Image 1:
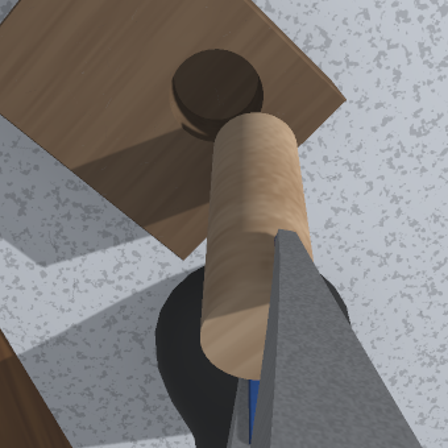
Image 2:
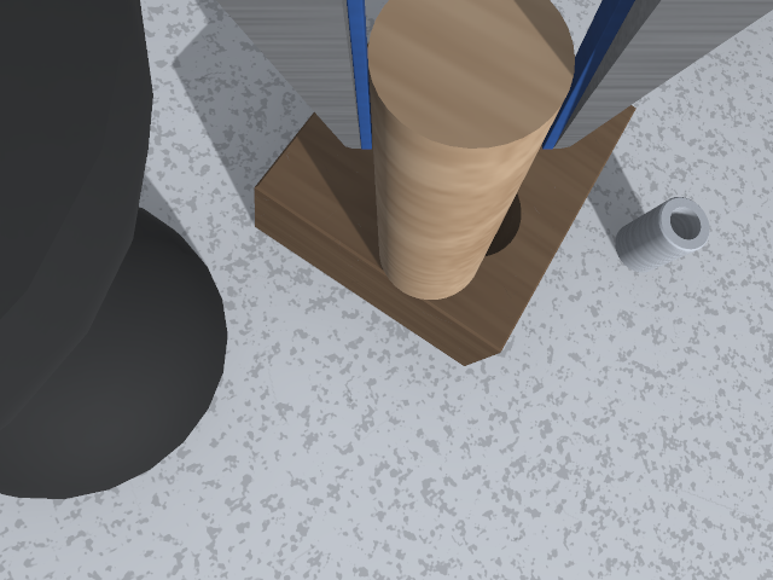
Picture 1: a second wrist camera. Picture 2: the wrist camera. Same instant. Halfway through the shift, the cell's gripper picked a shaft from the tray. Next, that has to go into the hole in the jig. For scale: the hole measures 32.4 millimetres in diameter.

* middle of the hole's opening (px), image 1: [216, 96]
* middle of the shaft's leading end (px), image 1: [255, 150]
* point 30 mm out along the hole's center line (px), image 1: [216, 120]
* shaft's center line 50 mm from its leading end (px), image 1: [258, 238]
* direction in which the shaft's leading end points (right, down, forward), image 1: [0.00, -0.57, 0.82]
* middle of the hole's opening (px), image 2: [471, 206]
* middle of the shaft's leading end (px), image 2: [430, 250]
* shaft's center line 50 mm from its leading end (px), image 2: [446, 174]
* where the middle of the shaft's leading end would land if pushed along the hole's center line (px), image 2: [425, 255]
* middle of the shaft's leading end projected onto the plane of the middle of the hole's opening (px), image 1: [254, 146]
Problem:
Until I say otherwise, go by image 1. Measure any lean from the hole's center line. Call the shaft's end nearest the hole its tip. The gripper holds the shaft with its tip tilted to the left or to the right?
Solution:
The tip is tilted to the right.
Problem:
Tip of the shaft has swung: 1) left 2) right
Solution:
2
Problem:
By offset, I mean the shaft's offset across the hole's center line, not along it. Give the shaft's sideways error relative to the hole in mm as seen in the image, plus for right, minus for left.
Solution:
+11 mm
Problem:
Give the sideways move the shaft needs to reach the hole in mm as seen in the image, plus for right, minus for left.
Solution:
-11 mm
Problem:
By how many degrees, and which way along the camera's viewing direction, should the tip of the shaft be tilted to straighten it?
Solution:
12° away from the camera
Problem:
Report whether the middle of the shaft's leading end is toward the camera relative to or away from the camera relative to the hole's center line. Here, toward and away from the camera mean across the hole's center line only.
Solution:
away
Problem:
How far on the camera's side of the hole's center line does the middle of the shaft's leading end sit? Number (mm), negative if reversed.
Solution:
-19
